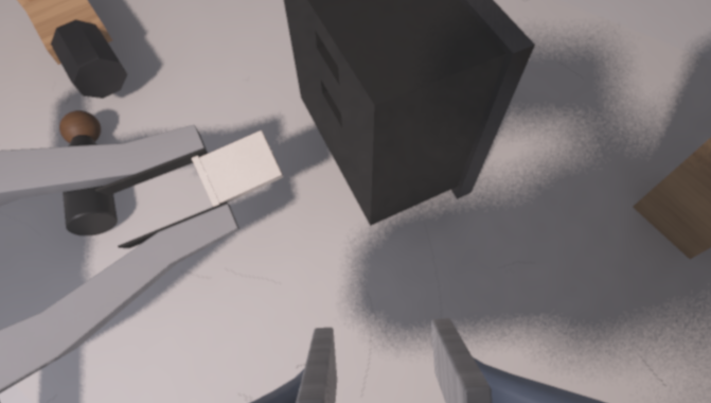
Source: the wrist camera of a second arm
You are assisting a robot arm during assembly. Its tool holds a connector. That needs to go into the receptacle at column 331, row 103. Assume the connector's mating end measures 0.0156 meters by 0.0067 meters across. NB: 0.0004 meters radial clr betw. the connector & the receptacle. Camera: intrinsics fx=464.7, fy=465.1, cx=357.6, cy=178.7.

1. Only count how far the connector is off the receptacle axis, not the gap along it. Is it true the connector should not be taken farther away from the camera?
Yes
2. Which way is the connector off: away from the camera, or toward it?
away
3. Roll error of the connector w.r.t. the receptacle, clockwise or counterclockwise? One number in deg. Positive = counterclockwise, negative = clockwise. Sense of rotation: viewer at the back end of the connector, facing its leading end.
-22
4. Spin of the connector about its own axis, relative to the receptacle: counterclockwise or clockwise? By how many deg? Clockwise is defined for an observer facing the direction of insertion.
22° clockwise
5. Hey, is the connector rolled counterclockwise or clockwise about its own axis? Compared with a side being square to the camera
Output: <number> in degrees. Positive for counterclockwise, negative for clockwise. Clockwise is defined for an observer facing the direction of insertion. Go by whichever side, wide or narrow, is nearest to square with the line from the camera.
12
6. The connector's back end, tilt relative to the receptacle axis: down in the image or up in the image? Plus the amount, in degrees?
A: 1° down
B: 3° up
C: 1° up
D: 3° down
D
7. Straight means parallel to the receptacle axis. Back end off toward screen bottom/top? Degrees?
Toward screen bottom, 3°
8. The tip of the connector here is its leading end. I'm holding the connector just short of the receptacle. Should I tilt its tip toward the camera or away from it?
Away from the camera.
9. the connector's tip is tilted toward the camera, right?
yes
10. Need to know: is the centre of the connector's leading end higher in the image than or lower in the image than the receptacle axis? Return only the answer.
lower
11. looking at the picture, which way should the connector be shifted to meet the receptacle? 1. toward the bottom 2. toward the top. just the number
2
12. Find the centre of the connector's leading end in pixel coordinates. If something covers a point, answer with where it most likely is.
(272, 154)
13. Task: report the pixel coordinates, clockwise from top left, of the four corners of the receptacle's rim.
(320, 78), (341, 114), (342, 128), (322, 93)
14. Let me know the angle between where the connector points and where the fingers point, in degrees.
5
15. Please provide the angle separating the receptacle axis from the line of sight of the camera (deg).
77
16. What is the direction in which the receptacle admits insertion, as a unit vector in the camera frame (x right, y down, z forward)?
[0.90, -0.38, 0.21]
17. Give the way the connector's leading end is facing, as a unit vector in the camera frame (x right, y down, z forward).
[0.90, -0.42, 0.13]
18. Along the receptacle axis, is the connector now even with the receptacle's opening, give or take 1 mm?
no
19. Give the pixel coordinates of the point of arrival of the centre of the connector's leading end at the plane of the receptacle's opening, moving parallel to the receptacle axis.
(338, 128)
